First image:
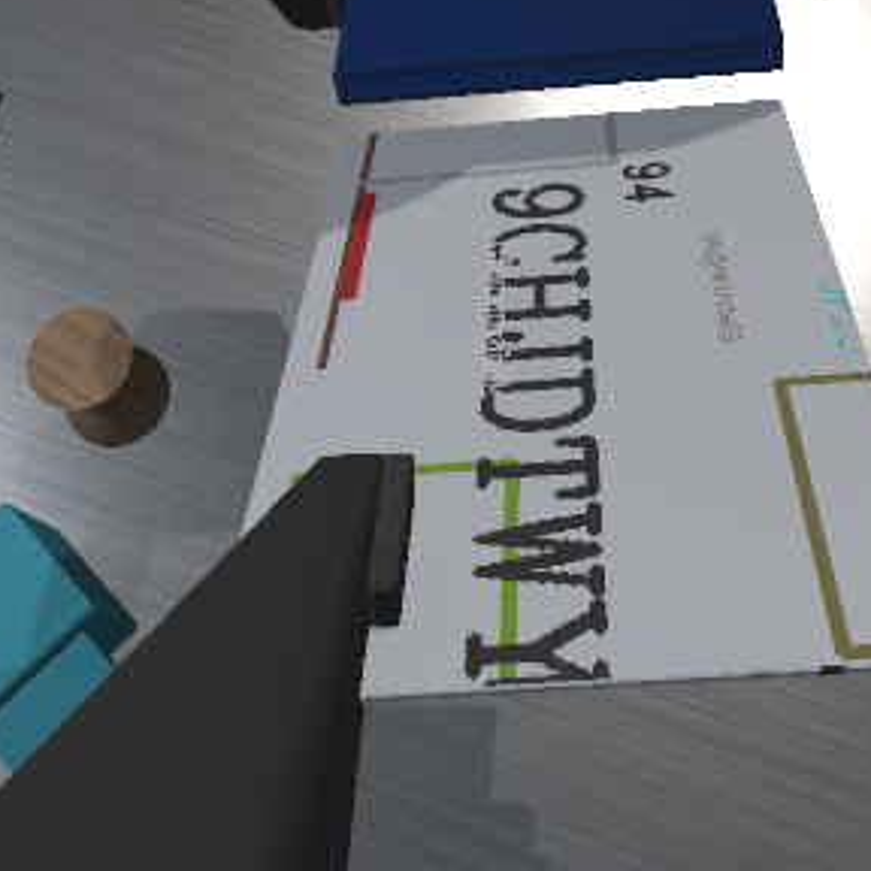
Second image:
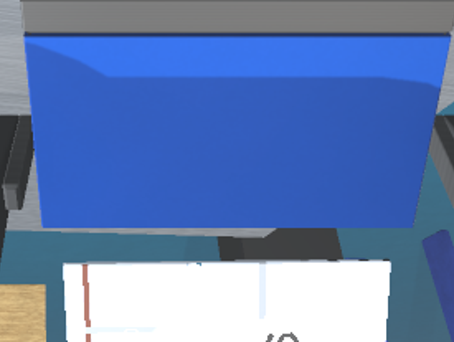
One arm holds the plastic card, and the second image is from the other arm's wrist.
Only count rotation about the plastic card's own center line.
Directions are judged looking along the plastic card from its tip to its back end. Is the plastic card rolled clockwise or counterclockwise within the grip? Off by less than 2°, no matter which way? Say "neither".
Clockwise
